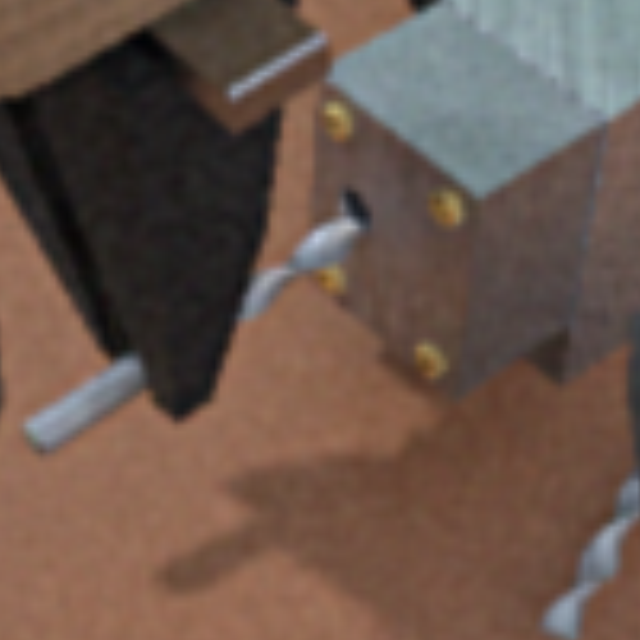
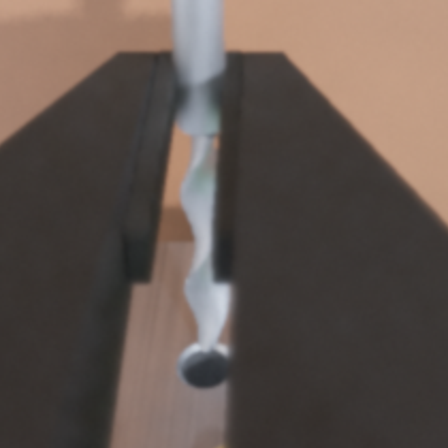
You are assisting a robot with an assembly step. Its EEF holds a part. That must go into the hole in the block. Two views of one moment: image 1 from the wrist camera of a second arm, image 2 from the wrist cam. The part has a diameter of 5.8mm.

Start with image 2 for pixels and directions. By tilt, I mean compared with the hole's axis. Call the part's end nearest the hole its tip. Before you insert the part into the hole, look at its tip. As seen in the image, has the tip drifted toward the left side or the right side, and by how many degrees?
The left side, 3.6 degrees
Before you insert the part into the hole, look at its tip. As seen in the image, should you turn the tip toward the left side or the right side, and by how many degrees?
The right side, 3.6 degrees
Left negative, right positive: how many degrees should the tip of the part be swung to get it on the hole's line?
3.6°
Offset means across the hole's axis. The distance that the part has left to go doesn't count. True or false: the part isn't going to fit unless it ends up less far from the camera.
True
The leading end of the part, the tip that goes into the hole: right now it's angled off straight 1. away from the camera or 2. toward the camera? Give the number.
2
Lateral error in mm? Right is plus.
1 mm
